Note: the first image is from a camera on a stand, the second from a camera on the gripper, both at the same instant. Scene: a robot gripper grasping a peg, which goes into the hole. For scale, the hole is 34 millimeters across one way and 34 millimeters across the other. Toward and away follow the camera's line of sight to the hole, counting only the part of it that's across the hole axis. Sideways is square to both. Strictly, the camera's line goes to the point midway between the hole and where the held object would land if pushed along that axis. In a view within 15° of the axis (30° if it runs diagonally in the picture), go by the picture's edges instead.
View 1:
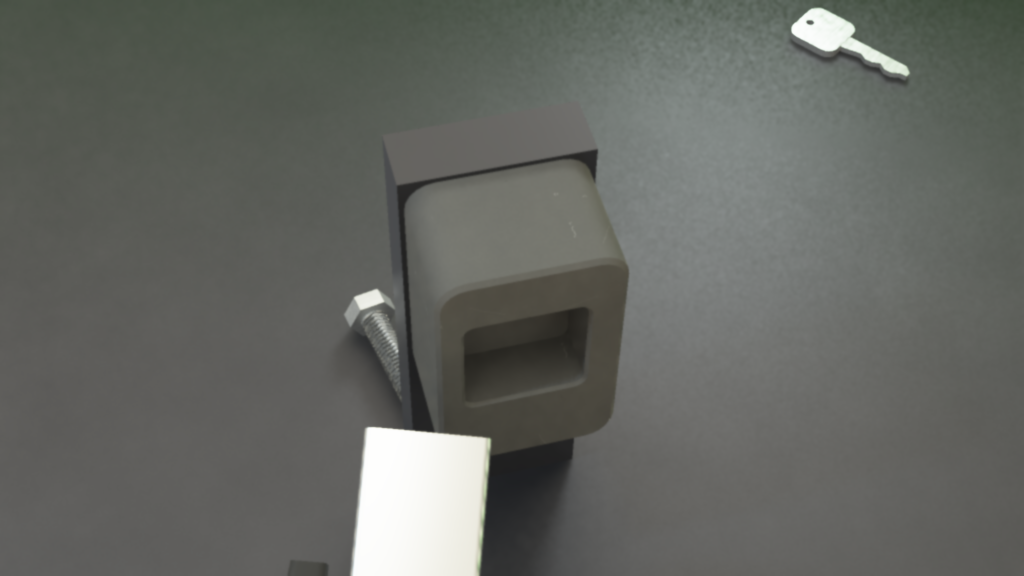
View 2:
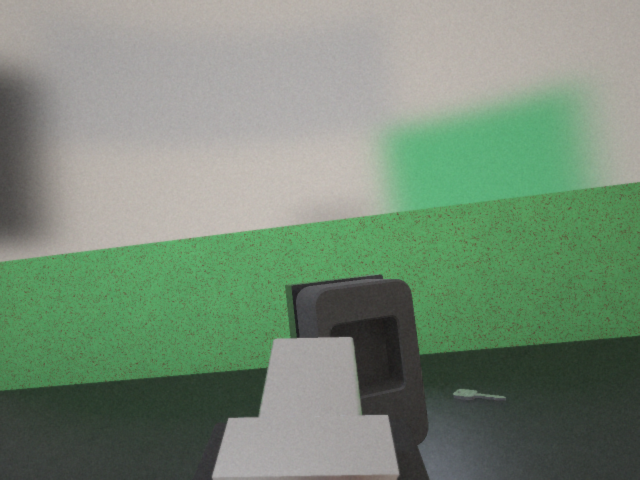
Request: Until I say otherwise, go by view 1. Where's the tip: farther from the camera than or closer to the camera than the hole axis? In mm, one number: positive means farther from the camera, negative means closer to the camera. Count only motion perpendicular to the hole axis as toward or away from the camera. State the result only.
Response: -9
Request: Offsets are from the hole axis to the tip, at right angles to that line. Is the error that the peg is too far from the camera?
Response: No
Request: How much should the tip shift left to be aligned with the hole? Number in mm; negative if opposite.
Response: -31
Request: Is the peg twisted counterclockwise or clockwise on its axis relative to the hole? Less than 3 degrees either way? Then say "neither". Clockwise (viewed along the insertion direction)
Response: neither
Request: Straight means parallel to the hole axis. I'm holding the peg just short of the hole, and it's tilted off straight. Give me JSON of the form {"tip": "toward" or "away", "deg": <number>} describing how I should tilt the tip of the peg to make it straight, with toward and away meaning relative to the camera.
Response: {"tip": "away", "deg": 24}
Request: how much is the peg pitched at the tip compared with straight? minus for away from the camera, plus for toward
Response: +24°
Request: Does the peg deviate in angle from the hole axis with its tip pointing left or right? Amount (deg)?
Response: 21 degrees right
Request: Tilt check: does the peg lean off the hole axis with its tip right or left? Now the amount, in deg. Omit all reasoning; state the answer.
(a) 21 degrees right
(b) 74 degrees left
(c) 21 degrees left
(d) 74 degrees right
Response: a
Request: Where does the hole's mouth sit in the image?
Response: (526, 358)
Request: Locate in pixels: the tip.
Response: (427, 440)
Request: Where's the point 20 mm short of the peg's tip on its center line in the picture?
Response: (420, 519)
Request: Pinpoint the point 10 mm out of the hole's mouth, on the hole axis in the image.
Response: (536, 388)
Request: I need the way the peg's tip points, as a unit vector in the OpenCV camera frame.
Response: [0.08, -0.97, 0.23]
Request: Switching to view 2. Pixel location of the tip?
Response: (314, 370)
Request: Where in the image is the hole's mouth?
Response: (368, 357)
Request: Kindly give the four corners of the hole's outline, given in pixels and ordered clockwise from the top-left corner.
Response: (330, 326), (396, 316), (405, 387), (339, 401)
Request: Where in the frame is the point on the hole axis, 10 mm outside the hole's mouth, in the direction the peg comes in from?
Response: (377, 361)
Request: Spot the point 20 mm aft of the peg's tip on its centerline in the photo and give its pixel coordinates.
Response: (313, 409)
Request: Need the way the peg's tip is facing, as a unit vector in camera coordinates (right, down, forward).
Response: [0.01, -0.38, 0.93]
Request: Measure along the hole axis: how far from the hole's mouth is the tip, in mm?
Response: 22 mm
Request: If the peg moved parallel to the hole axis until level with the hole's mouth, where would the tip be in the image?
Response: (302, 359)
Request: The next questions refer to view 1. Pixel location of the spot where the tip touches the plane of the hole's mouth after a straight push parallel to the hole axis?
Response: (409, 372)
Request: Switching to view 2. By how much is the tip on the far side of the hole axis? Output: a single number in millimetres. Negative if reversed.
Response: -28
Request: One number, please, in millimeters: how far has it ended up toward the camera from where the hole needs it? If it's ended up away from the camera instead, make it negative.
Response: +28 mm
